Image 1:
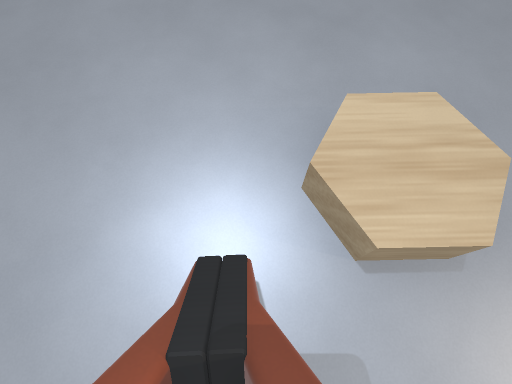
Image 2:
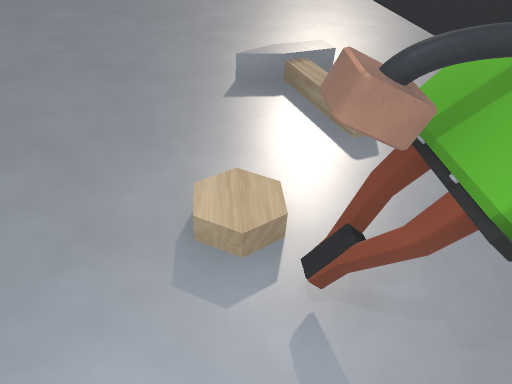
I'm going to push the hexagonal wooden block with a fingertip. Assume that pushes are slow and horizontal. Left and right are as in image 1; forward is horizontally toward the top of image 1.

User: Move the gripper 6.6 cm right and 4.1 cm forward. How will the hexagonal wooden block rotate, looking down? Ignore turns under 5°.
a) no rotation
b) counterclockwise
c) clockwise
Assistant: a

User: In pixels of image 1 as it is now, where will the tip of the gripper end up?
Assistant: [406, 164]

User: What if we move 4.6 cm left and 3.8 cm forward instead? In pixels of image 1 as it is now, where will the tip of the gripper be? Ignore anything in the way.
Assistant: [104, 171]

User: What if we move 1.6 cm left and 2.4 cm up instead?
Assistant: [146, 264]

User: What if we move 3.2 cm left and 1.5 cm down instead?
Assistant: [141, 282]
